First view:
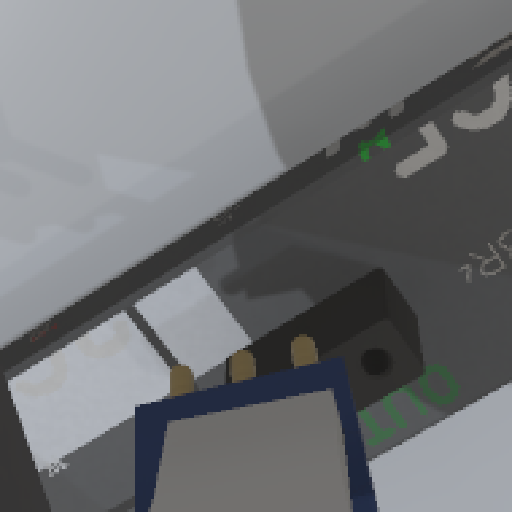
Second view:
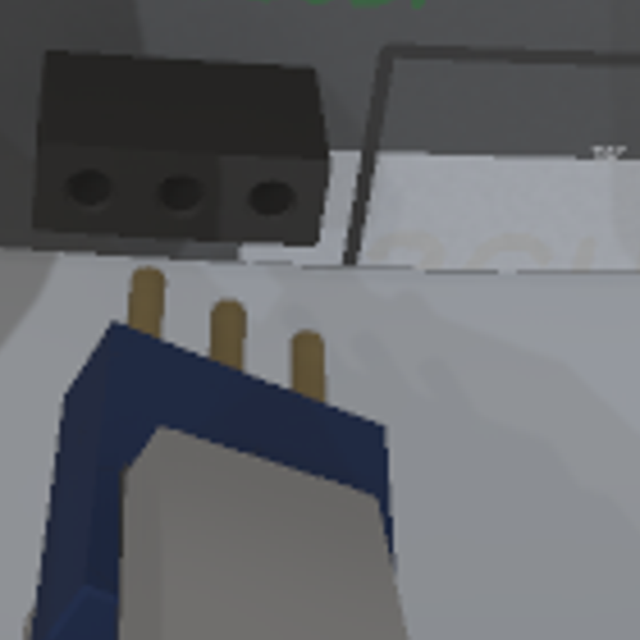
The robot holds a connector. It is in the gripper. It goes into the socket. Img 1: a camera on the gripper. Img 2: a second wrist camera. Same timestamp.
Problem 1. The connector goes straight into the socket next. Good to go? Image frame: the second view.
Not yet. Swing the connector's rear end 4 deg right, pivoting on its leading end. Roll it 21 deg counterclockwise, as seen from its rear end. Move the connector 2.3 mm left and 7.4 mm towards the camera. Then push it straight in.
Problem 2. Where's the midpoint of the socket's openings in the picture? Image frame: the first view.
[323, 393]
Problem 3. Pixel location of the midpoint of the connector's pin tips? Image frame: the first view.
[242, 361]
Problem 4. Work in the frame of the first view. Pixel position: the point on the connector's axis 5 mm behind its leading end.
[245, 390]
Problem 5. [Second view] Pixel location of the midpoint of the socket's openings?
[180, 196]
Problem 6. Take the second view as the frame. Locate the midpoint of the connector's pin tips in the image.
[228, 312]
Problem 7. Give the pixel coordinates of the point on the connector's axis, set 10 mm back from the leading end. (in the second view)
[224, 423]
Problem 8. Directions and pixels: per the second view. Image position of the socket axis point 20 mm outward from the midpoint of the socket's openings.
[191, 433]
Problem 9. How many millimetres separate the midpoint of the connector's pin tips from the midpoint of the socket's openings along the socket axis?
1.6 mm
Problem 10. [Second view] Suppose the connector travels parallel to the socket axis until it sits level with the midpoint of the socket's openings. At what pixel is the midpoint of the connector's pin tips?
[227, 295]
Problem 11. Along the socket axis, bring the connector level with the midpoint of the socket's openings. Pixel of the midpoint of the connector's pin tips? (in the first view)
[242, 352]
